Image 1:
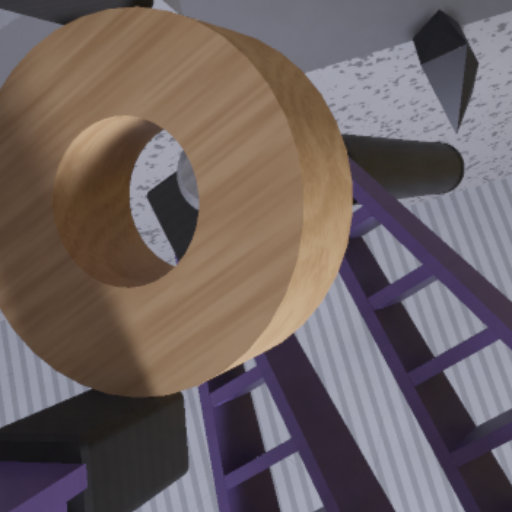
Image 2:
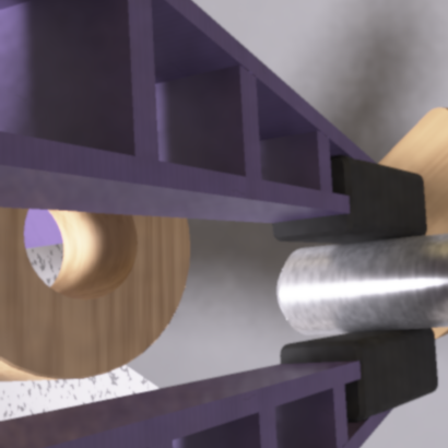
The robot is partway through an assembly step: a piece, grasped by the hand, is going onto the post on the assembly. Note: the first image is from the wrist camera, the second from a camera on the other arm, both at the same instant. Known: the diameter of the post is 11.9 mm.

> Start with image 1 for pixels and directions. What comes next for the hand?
Shift the piece 2.8 mm up in the image and 12.6 mm away from the camera. Then guide it straight on.
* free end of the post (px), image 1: (205, 173)
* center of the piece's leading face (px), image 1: (193, 195)
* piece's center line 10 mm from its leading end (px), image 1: (146, 199)
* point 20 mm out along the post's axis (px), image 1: (129, 174)
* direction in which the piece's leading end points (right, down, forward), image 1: [0.39, 0.00, 0.92]
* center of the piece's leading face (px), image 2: (85, 238)
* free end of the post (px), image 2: (295, 292)
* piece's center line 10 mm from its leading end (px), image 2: (31, 244)
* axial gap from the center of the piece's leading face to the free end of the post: 26.6 mm
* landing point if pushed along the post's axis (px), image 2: (248, 218)
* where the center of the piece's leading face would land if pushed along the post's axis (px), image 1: (285, 189)
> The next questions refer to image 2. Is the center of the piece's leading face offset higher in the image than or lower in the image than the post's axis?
higher
